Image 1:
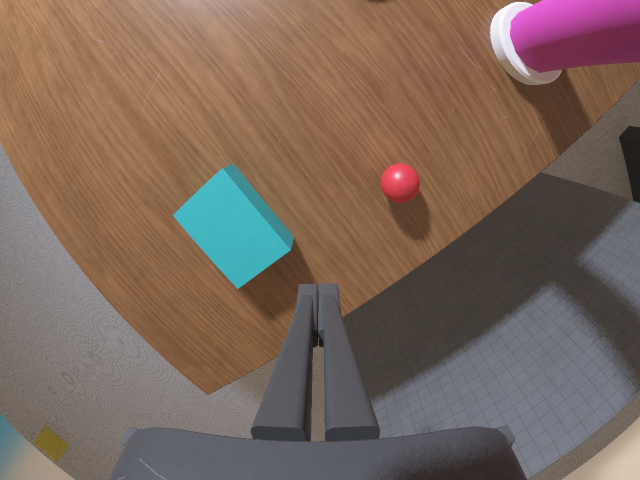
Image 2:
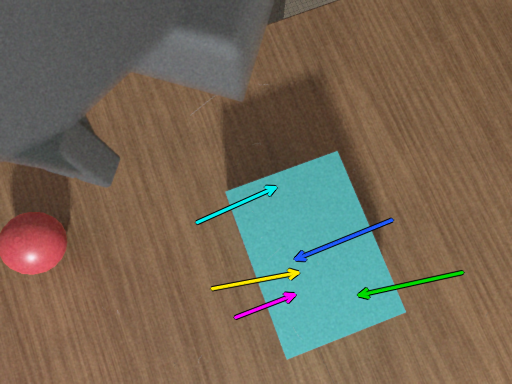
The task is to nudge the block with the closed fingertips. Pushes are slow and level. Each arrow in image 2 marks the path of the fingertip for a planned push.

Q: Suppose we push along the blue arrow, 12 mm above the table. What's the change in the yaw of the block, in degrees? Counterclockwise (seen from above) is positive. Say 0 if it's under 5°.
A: 0
